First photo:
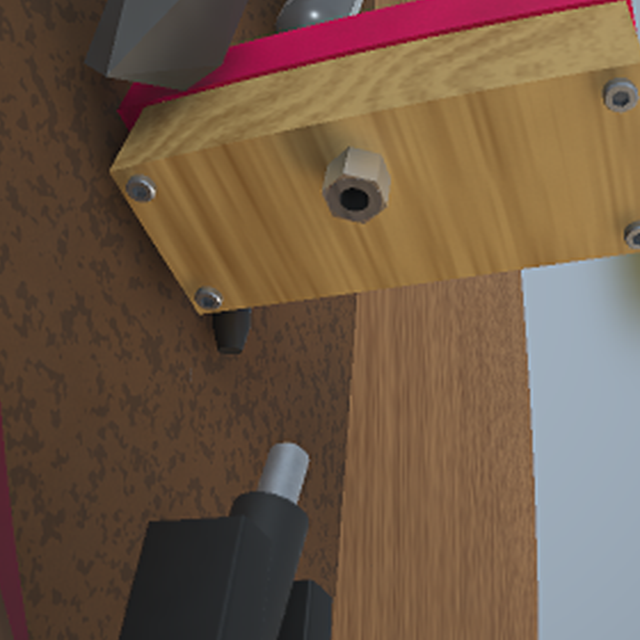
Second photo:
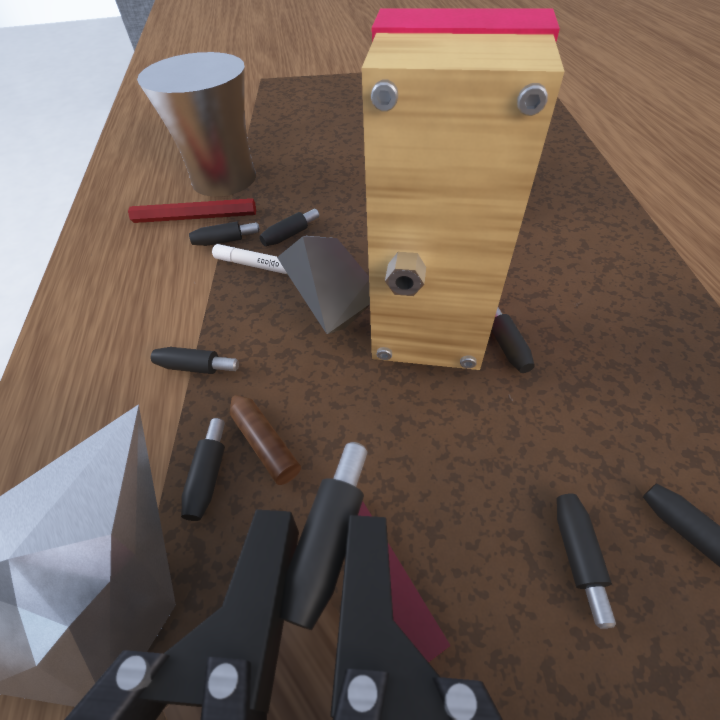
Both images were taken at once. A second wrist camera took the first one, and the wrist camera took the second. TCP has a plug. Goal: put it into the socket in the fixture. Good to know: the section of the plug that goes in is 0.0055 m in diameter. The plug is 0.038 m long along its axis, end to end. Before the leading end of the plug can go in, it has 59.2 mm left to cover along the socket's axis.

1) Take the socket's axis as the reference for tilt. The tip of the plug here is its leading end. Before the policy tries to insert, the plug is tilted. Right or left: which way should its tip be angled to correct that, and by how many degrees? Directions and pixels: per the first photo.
Left, 4 degrees
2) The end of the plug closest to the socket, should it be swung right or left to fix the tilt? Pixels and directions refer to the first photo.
It should be swung left.
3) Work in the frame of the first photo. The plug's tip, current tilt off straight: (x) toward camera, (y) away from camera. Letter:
y
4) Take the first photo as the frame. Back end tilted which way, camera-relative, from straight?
Toward the camera.
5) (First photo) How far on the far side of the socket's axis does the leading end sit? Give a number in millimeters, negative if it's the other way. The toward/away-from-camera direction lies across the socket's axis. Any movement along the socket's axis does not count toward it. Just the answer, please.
-4.9
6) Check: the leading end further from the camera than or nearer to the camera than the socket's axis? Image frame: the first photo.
nearer
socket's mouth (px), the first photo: (354, 199)
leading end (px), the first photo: (290, 451)
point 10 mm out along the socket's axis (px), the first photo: (347, 235)
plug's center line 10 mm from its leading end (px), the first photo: (272, 509)
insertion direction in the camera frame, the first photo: [0.15, -0.71, 0.69]
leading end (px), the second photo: (357, 446)
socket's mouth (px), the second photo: (404, 282)
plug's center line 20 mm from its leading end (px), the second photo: (328, 528)
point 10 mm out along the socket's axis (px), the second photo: (401, 304)
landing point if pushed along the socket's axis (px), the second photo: (388, 280)
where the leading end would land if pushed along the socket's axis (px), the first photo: (348, 177)
